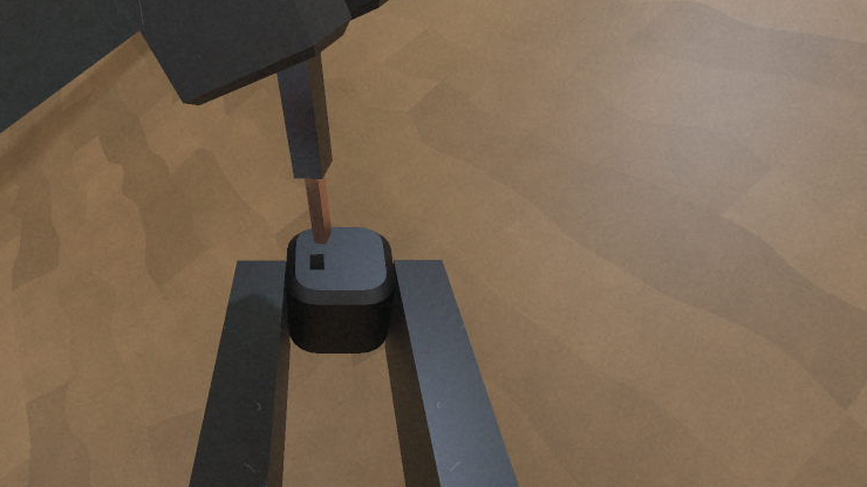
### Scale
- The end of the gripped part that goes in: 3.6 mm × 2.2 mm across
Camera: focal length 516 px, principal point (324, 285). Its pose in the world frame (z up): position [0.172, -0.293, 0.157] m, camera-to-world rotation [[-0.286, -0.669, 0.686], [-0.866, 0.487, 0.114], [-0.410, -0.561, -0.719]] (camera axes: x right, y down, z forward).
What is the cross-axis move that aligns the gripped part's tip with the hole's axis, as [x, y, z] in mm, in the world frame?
[2.5, 0.3, 0.3]
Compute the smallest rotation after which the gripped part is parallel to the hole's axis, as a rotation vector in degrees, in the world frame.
[4, -9, -4]
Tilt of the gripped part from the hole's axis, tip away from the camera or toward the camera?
toward
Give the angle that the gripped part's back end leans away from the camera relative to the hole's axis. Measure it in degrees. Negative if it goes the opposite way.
8
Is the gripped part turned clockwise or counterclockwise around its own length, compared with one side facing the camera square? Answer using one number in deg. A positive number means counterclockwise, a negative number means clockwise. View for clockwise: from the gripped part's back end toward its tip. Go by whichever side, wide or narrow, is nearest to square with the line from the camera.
-19
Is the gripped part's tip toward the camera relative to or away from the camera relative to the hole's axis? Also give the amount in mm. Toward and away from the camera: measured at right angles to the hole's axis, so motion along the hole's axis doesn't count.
toward, 2.3 mm
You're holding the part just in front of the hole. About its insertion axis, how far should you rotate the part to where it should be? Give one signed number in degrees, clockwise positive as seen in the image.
-15°
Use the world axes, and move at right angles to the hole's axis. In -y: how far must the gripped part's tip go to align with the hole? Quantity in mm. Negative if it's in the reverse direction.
-0.3
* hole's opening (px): (317, 261)
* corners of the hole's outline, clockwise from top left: (309, 254), (324, 254), (324, 269), (309, 269)
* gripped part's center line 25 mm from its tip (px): (303, 93)
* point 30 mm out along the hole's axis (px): (316, 113)
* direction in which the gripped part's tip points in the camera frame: [0.11, 0.77, 0.63]
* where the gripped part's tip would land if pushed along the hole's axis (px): (323, 270)
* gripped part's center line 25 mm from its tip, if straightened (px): (324, 103)
